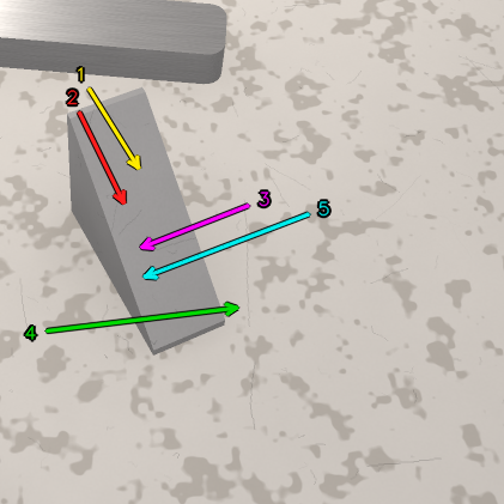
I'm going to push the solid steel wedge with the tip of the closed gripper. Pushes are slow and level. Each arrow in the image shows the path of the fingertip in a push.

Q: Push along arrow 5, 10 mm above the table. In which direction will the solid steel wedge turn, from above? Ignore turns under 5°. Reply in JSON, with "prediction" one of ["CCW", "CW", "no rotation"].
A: {"prediction": "CW"}
